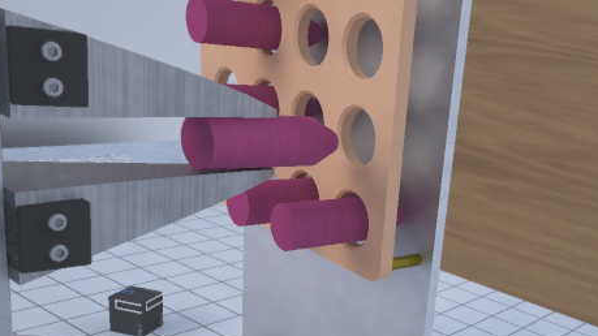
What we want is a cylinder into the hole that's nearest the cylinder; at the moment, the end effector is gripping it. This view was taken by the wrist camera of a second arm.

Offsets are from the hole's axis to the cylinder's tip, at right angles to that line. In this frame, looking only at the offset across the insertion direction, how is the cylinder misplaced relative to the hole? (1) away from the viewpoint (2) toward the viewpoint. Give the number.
1

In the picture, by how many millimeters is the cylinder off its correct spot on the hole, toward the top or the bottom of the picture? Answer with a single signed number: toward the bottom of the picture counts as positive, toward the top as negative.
+1 mm

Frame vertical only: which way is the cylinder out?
Toward the bottom

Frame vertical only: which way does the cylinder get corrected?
Toward the top

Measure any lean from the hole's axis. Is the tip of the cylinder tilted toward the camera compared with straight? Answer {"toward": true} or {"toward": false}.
{"toward": false}
